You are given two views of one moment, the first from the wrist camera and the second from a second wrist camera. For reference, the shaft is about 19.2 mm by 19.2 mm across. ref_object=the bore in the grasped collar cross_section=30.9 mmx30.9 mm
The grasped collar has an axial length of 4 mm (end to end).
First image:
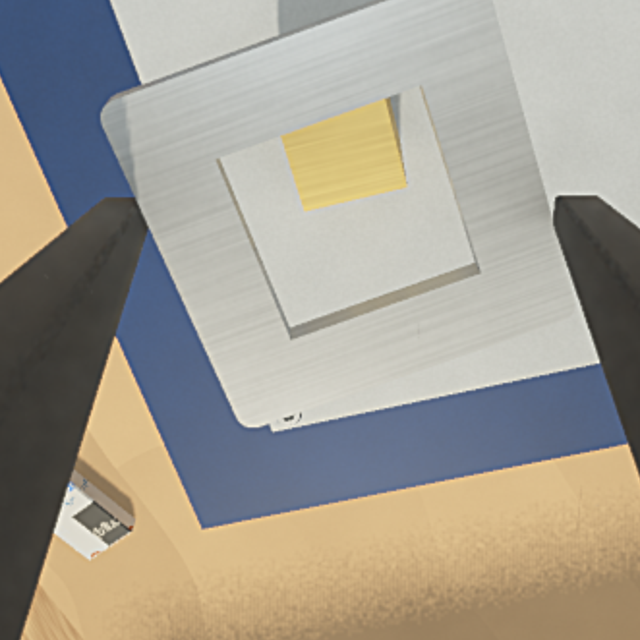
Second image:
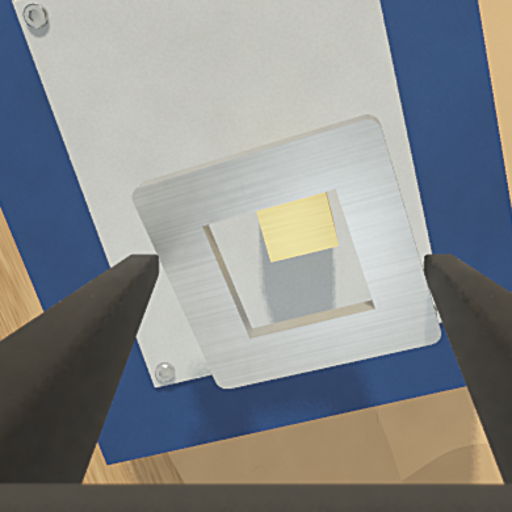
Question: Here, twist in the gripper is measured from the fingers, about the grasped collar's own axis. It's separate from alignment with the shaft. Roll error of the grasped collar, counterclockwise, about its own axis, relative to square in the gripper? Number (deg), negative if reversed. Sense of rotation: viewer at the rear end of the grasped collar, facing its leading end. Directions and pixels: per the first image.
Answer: 19
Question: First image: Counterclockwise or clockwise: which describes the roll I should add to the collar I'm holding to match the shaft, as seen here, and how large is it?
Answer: Clockwise, 4°.
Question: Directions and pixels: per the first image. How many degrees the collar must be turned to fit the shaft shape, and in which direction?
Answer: 4° clockwise
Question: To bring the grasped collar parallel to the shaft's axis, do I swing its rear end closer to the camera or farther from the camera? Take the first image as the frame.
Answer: Farther
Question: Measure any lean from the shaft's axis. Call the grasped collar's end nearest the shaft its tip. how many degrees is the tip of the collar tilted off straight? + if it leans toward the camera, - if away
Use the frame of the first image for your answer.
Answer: -6°
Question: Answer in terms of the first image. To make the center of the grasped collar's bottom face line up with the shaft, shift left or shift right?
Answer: Left
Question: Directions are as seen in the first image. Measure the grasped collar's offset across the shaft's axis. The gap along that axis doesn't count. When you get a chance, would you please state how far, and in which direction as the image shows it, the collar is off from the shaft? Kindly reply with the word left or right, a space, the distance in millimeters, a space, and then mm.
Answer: right 1.3 mm
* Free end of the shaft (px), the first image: [341, 151]
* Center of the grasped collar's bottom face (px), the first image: [350, 208]
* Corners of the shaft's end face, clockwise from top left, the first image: [273, 114], [382, 87], [407, 187], [304, 211]
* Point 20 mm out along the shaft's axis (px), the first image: [341, 200]
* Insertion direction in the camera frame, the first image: [0.00, -0.45, 0.89]
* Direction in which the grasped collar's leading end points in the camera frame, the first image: [-0.09, -0.35, 0.93]
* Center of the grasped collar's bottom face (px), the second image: [291, 259]
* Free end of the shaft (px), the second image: [296, 221]
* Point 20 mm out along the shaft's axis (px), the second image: [297, 249]
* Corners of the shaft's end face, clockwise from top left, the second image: [252, 197], [322, 180], [339, 245], [270, 262]
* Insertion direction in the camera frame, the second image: [0.00, -0.29, 0.96]
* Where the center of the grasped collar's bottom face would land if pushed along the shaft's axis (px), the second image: [291, 224]
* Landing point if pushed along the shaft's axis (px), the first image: [349, 148]
